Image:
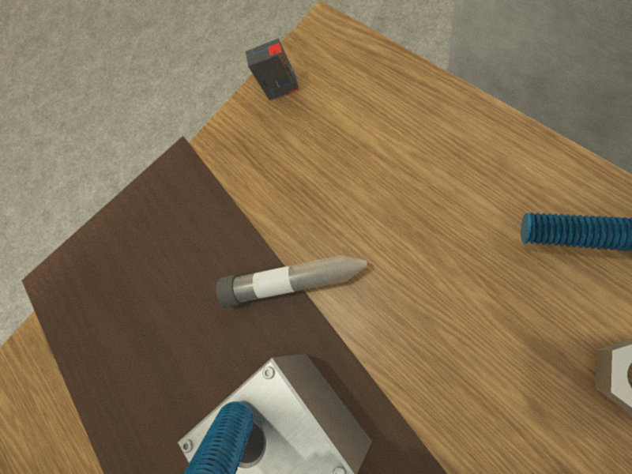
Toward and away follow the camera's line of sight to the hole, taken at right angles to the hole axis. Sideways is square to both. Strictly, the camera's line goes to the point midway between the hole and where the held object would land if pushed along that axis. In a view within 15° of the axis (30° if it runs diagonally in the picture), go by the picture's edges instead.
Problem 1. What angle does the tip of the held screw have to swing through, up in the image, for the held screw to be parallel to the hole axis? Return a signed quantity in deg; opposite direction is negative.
-20
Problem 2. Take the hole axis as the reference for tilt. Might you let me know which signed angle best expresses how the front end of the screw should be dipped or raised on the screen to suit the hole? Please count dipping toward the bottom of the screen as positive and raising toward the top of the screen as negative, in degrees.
+20°
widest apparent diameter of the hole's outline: 43 px
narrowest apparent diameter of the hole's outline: 35 px
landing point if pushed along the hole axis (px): [238, 417]
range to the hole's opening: 23.1 cm
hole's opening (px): [244, 442]
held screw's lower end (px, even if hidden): [236, 418]
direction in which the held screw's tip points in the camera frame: [0.02, -0.01, 1.00]
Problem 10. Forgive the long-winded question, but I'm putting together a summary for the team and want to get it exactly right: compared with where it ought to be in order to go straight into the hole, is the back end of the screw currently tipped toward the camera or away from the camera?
Toward
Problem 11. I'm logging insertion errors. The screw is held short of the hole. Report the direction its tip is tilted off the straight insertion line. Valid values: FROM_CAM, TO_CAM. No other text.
FROM_CAM
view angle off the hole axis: 28°
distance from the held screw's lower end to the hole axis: 12.8 mm
